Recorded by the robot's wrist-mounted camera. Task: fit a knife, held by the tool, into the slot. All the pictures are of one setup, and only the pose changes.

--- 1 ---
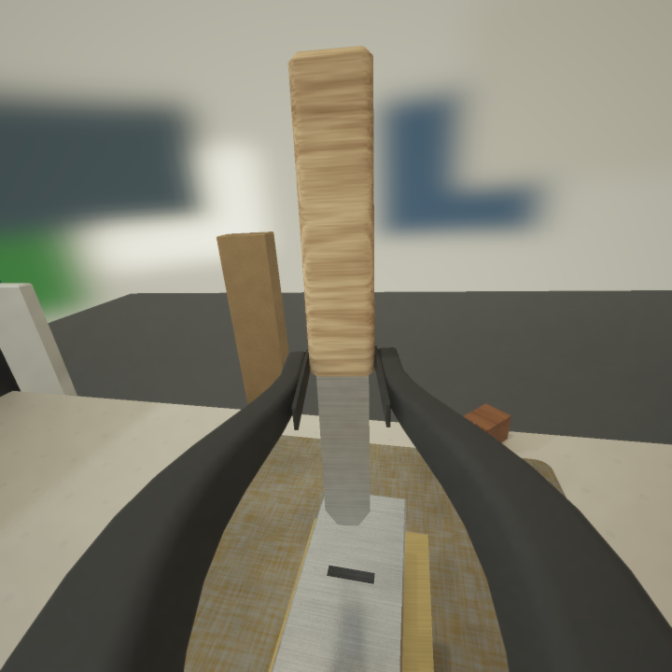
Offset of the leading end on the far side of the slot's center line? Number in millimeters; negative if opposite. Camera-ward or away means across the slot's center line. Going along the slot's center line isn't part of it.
1.9
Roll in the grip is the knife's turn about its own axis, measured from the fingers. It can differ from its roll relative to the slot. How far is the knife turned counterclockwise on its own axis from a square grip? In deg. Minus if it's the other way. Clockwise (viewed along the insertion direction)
-2.5
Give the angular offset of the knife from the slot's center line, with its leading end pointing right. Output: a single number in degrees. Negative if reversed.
-1.2
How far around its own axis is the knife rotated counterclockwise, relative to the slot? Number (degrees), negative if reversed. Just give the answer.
8.0

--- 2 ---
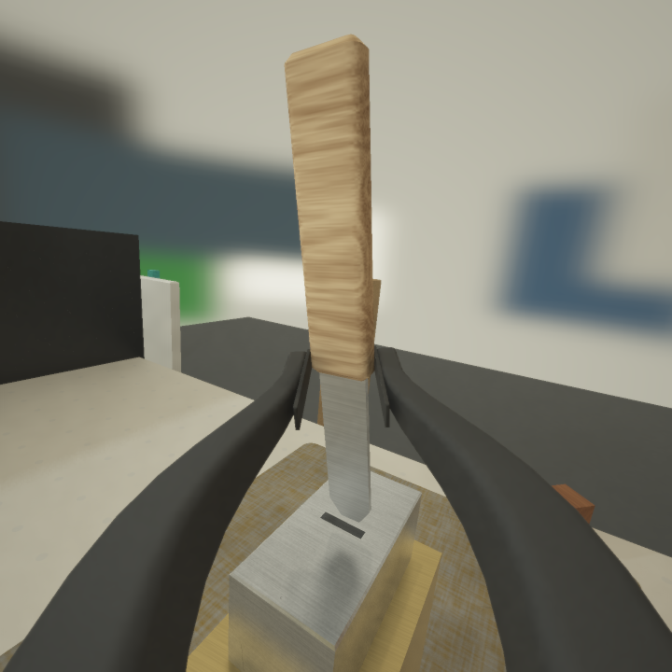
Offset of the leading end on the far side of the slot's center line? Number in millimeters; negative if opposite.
-6.2
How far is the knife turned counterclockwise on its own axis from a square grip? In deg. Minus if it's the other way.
-27.9
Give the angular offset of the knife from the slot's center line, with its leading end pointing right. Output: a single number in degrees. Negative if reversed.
7.2
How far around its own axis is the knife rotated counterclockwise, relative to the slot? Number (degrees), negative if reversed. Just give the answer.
1.3

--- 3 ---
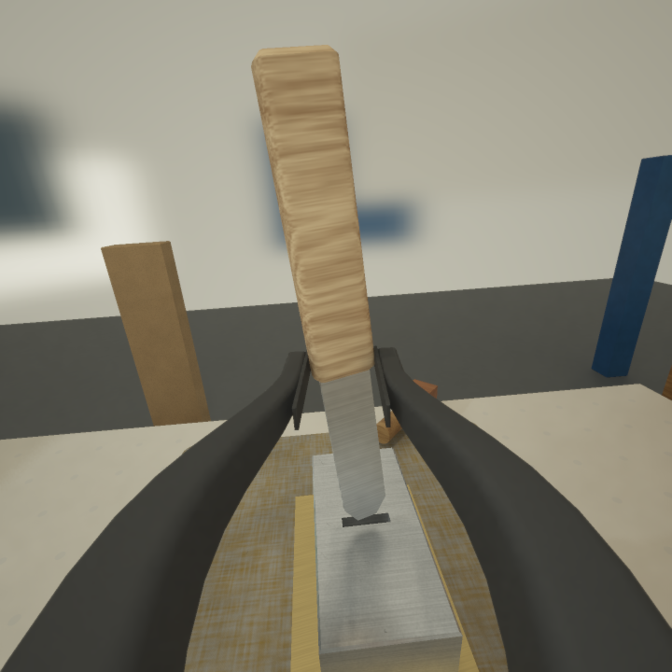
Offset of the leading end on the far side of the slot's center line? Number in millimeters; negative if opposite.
-2.1
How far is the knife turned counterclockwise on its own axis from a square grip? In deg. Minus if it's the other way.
19.1
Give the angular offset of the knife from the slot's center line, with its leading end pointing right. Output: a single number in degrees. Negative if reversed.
5.2
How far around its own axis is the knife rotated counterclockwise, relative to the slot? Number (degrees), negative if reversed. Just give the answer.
12.8
